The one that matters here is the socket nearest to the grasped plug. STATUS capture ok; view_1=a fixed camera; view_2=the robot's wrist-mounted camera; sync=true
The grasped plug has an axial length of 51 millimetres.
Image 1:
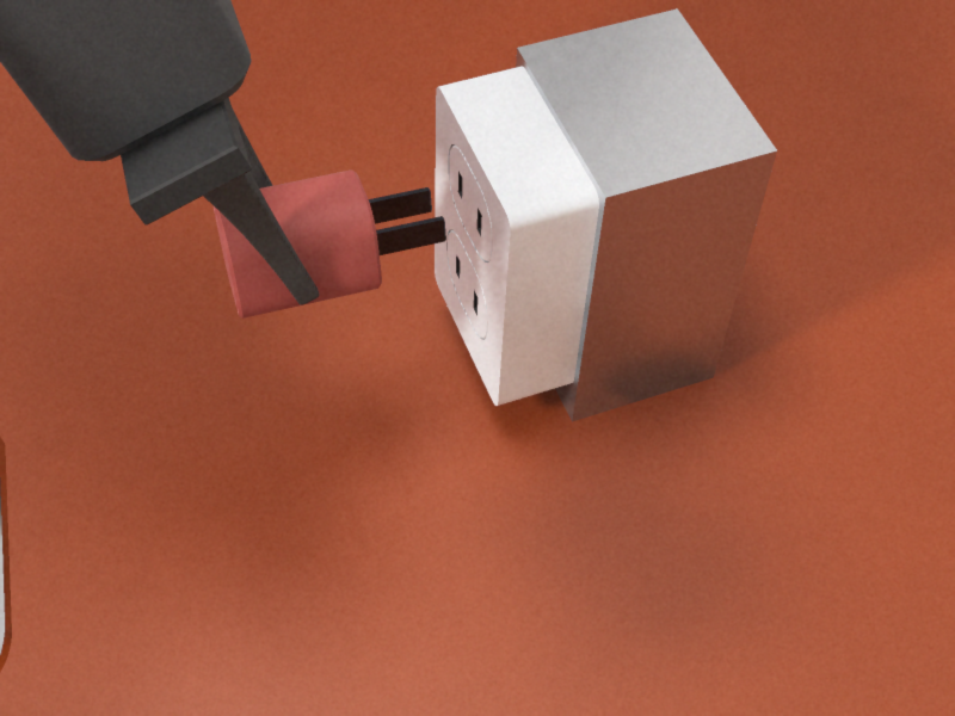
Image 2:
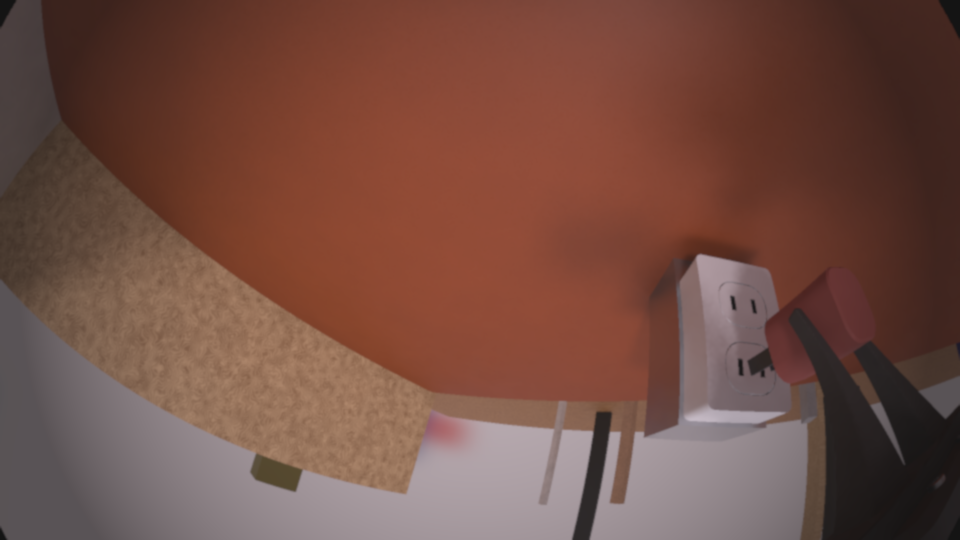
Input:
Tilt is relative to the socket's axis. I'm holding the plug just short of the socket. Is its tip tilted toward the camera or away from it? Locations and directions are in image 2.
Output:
Toward the camera.
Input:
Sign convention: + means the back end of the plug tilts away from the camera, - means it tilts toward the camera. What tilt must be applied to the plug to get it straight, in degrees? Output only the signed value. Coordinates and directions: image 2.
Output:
-4.3
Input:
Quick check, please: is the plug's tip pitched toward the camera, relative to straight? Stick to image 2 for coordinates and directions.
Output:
Yes
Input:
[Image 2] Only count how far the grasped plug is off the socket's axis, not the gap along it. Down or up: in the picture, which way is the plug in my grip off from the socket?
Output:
down
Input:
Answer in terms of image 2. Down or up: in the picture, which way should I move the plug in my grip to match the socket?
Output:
up
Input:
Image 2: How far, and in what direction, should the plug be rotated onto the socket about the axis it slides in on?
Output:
13.6 degrees clockwise
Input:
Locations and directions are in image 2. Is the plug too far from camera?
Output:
No
